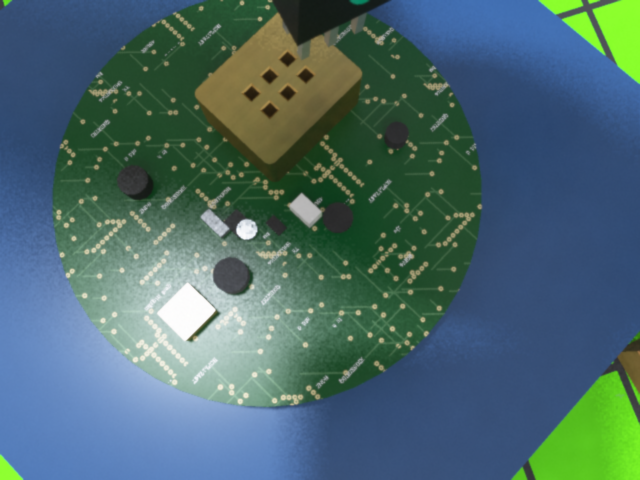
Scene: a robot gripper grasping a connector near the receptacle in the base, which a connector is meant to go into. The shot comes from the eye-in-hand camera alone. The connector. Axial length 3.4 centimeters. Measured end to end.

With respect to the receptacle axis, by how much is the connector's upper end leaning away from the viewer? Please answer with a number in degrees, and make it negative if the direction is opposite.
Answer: -3

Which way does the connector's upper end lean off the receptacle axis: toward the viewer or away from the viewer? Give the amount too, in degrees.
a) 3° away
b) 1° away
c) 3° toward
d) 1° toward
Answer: c

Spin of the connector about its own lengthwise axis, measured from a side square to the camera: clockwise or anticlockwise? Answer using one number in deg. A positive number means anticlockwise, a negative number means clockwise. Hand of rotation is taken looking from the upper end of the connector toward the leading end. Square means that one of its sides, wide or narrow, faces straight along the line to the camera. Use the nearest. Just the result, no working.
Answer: 35

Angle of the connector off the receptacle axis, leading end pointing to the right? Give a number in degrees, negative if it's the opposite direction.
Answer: -3

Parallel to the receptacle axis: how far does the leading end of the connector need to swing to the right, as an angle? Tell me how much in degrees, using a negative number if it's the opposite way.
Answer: 3

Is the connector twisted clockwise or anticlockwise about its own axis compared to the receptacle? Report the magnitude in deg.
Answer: Clockwise, 17°

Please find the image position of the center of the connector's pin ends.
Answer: (322, 28)

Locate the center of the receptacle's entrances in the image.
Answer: (278, 83)

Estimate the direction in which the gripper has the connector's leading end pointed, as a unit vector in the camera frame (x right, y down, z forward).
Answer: [-0.06, 0.13, 0.99]

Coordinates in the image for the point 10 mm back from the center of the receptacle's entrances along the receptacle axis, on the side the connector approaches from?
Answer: (274, 59)

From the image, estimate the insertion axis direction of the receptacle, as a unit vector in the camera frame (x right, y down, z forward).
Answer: [0.00, 0.18, 0.98]

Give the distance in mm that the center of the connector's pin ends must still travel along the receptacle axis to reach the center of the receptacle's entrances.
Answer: 18.7 mm

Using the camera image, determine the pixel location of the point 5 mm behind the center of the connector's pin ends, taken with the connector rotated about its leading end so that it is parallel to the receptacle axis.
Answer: (322, 12)

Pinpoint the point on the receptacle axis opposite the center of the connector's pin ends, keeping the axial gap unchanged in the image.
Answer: (270, 34)

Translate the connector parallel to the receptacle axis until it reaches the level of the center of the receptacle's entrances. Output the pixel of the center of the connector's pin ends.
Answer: (323, 78)
